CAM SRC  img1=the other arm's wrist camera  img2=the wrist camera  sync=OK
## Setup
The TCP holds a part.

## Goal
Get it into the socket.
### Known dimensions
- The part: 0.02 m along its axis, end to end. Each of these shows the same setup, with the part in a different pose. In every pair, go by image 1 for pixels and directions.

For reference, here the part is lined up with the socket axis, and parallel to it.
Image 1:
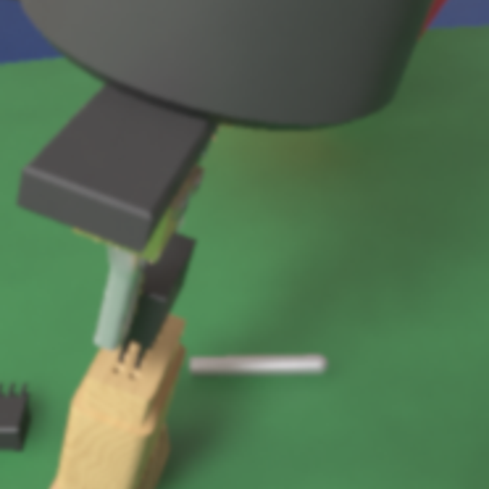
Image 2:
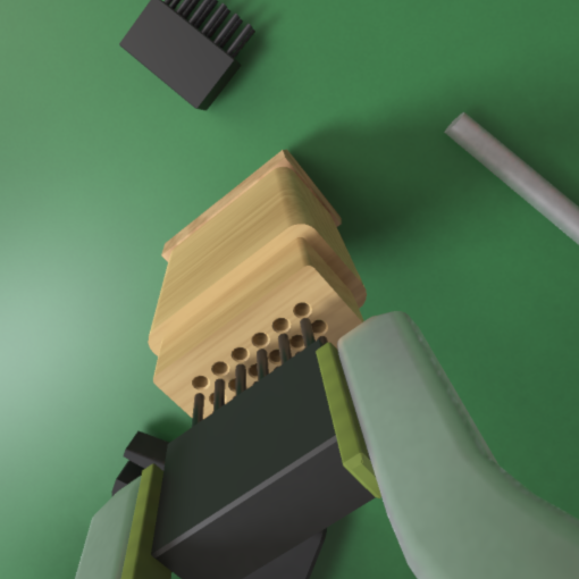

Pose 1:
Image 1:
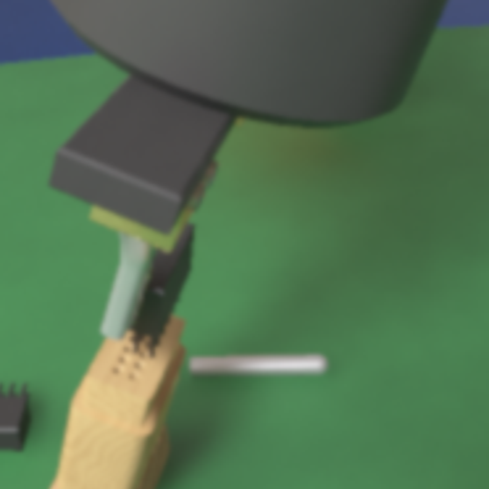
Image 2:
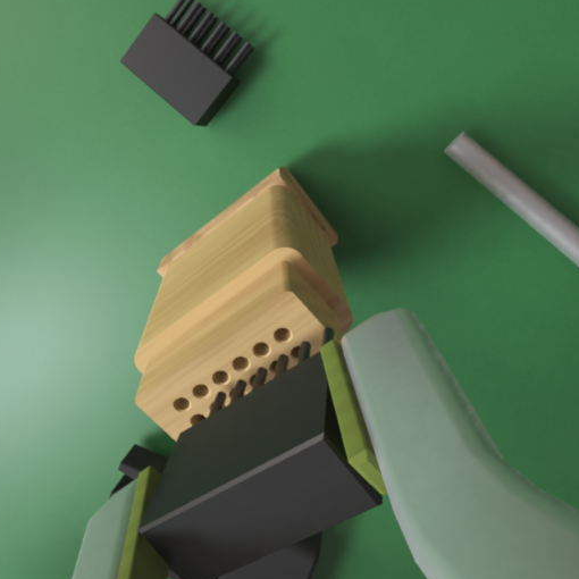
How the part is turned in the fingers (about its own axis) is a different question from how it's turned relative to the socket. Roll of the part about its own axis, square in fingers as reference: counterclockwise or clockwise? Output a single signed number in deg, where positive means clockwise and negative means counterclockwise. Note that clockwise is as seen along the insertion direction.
1
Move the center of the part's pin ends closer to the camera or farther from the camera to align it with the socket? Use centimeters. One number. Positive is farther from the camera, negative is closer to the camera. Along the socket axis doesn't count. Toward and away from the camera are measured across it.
-0.55
